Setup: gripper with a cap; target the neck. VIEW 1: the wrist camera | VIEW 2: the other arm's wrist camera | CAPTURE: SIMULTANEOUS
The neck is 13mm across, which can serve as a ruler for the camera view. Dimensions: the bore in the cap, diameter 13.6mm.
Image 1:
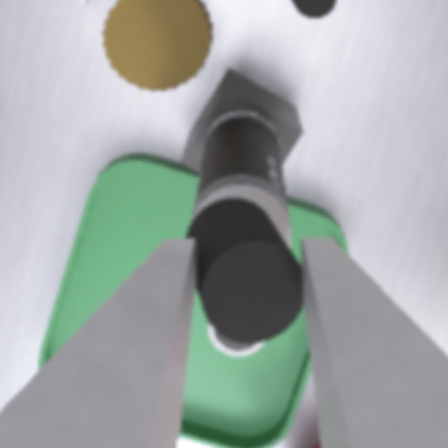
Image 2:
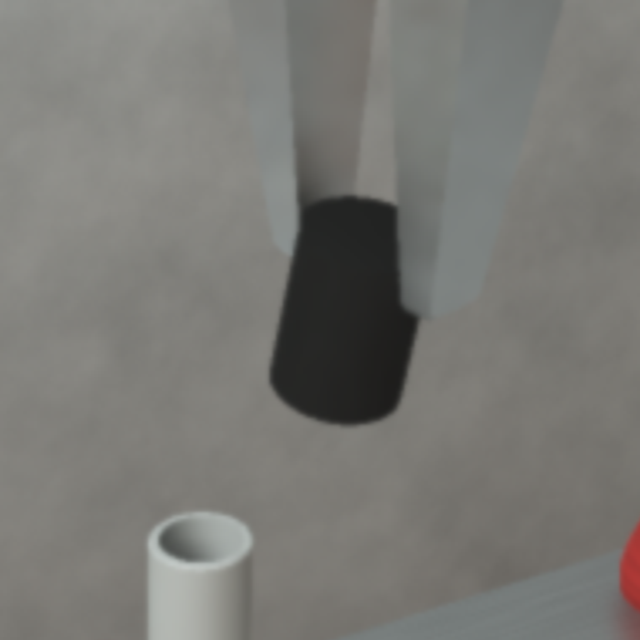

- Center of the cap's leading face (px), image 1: (230, 241)
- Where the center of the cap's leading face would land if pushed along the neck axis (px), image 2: (332, 468)
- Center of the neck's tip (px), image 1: (238, 327)
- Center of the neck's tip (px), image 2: (201, 539)
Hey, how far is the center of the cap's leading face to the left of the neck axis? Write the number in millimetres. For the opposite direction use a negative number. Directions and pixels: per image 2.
-16.4
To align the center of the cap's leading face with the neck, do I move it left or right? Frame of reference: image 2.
Left
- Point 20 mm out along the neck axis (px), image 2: (202, 395)
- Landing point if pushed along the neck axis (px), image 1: (231, 218)
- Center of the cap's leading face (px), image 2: (335, 385)
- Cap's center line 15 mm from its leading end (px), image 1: (245, 272)
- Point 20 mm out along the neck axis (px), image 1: (237, 380)
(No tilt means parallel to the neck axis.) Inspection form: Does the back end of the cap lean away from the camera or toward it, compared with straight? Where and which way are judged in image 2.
The back end leans 7° toward the camera.
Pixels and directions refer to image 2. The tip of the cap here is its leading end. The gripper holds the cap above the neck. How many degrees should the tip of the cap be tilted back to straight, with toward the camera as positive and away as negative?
+7°
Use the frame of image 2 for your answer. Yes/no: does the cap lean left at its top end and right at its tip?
no
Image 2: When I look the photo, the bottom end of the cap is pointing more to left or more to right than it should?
left
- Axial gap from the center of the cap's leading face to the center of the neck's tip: 12.2 mm
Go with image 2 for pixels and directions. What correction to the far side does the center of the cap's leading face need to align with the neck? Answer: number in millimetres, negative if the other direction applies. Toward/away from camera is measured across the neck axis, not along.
-17.3
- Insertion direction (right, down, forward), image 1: [-0.01, -0.13, 0.99]
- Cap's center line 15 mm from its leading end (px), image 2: (356, 288)
